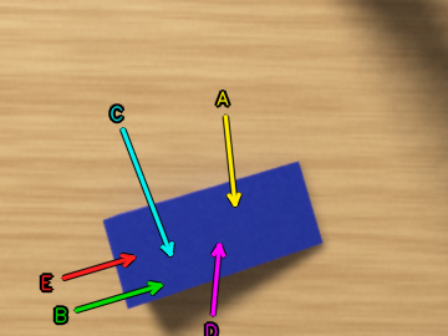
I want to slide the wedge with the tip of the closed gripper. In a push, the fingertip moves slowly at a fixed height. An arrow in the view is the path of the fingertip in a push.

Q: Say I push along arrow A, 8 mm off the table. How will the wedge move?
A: It slides, and turns clockwise by about 25° (seen from above).
